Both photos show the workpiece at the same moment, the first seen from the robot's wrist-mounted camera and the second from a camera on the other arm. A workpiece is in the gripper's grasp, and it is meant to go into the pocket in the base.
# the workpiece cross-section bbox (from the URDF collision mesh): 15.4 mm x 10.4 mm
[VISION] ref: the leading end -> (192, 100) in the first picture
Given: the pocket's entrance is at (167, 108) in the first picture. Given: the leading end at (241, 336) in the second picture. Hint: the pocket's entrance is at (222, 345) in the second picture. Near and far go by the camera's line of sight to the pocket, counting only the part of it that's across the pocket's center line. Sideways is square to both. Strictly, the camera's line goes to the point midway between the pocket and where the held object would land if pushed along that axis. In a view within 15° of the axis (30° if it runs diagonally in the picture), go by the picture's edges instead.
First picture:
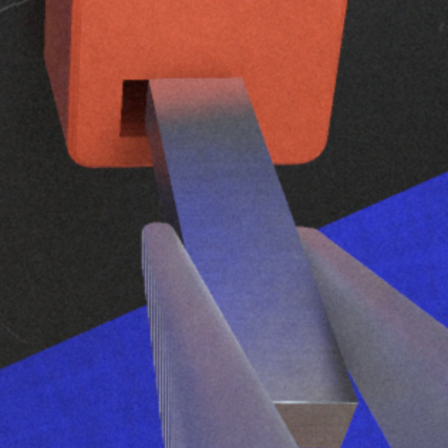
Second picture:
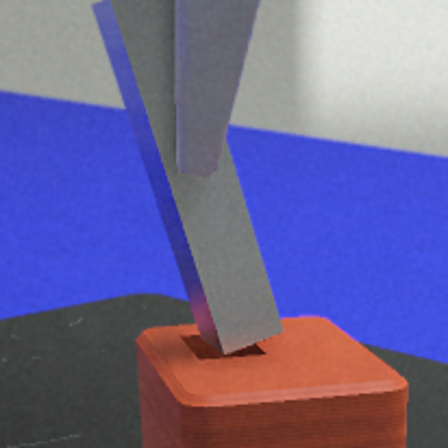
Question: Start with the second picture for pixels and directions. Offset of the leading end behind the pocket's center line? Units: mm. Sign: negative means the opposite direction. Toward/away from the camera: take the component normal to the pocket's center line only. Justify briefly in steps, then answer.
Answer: The second picture: leading end at (241, 336), pocket at (222, 345)
The first picture: leading end at (192, 100), pocket at (167, 108)
Let g be the gap along the axis, d the offset away from the second picture's camera, and s the offset to the right in the second picture
s ≈ 3.3 mm
In the second picture it looks 1.3 mm out along the axis: 0.97 g + 0.24 d = 1.3
In the first picture it looks 4.3 mm across the axis (right is positive): -0.76 d + 0.65 s = 4.3
Solving: g = 2.0 mm, d = -2.8 mm
=> -2.8
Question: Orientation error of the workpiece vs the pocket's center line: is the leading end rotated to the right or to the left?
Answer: right
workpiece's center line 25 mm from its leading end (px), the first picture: (225, 222)
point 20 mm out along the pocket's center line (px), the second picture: (218, 221)
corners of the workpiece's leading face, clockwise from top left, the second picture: (201, 340), (257, 319), (284, 332), (224, 355)
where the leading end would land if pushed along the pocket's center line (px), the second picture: (242, 349)
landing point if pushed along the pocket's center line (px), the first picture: (188, 94)
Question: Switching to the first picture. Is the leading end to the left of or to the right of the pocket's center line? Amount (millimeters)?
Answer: 4.3 mm right
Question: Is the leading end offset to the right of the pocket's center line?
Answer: yes
